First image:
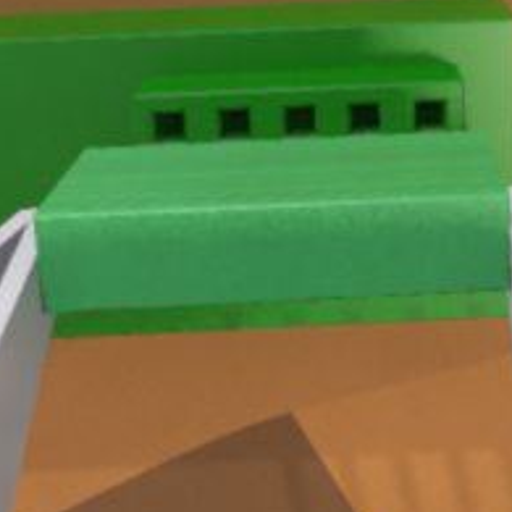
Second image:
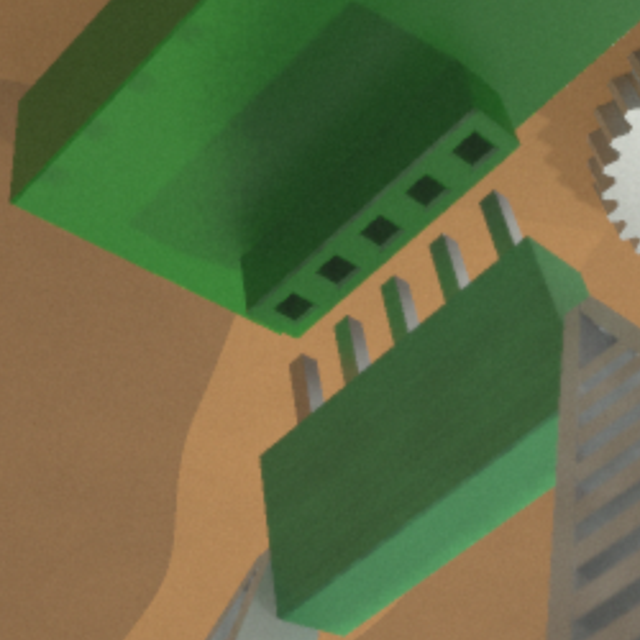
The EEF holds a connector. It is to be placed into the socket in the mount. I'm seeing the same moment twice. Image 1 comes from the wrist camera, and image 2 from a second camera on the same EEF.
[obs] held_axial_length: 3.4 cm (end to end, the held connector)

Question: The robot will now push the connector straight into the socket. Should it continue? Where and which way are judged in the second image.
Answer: Yes. It's lined up and straight, so guide it straight in.
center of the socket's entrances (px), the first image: (300, 122)
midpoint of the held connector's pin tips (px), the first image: (294, 146)
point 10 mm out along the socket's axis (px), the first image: (296, 144)
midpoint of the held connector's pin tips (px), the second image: (394, 284)
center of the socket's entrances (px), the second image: (380, 233)
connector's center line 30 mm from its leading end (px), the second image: (447, 495)
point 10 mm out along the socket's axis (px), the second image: (395, 289)
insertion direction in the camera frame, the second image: [-0.27, -0.69, 0.67]
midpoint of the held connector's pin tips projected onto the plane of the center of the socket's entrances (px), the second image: (380, 231)
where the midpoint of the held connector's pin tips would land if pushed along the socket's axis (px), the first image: (298, 125)
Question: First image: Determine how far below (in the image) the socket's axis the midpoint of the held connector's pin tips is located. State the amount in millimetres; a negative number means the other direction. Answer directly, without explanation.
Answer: 0
